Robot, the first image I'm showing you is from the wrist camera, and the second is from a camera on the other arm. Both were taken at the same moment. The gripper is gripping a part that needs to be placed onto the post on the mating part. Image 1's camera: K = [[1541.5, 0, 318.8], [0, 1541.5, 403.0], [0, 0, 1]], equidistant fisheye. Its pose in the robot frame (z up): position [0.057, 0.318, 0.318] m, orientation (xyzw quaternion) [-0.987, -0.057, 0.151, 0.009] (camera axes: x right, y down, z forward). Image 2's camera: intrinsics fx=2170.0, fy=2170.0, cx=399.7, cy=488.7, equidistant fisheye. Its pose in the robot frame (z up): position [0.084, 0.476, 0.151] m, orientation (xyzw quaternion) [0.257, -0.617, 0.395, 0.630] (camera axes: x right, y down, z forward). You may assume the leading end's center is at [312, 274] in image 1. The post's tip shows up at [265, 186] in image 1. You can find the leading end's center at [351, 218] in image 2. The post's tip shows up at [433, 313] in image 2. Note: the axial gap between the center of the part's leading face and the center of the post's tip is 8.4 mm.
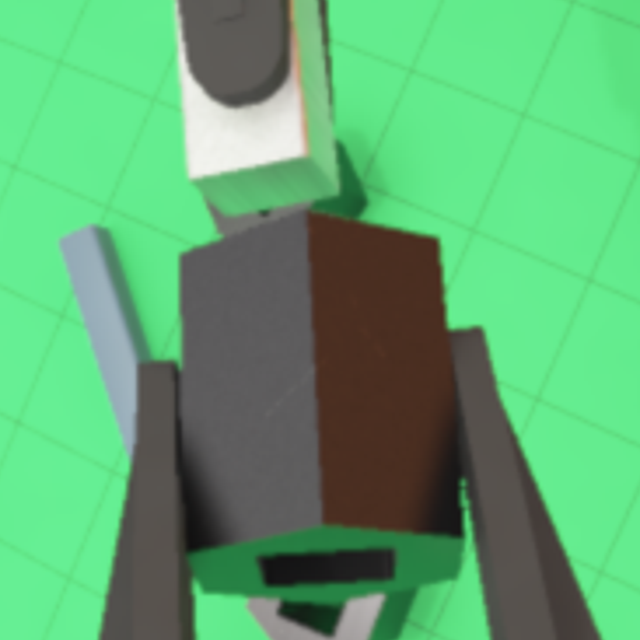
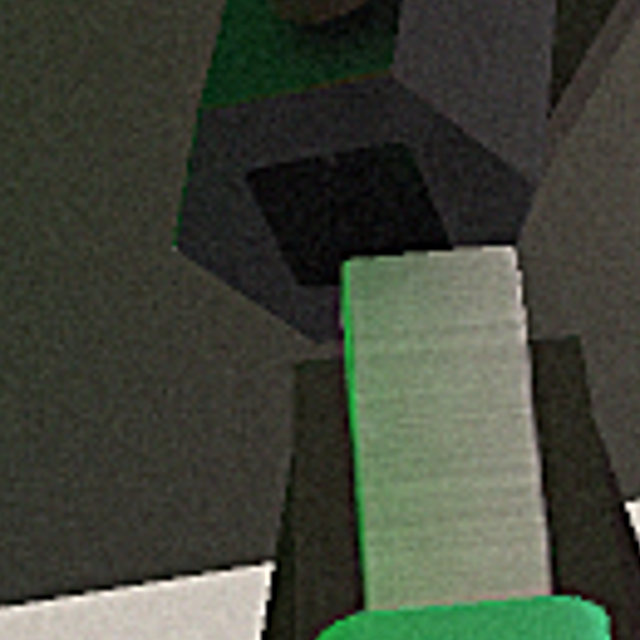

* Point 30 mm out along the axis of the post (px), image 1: [295, 477]
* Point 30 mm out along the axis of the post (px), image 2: [409, 56]
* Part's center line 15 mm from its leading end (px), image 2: [372, 91]
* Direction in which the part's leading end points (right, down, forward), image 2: [-0.10, 0.77, -0.63]
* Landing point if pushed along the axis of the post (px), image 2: [356, 296]
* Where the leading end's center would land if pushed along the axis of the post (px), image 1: [304, 198]
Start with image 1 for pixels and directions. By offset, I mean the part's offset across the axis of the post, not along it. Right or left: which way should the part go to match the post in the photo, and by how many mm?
Left, 3.8 mm
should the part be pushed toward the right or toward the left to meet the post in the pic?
toward the left
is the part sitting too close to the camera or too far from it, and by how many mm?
too far from the camera, 4.7 mm
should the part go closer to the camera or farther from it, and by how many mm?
closer to the camera, 4.7 mm
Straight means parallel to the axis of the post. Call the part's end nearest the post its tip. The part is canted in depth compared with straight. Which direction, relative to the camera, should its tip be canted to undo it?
Toward the camera
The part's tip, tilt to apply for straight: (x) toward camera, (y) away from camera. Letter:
x
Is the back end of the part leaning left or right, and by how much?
Left, 2.9°
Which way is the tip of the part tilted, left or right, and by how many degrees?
Right, 2.9 degrees
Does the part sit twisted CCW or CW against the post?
It sits twisted 13.7° CW.
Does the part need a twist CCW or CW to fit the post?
It needs a 13.7° twist CCW.
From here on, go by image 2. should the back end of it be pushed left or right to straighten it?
left
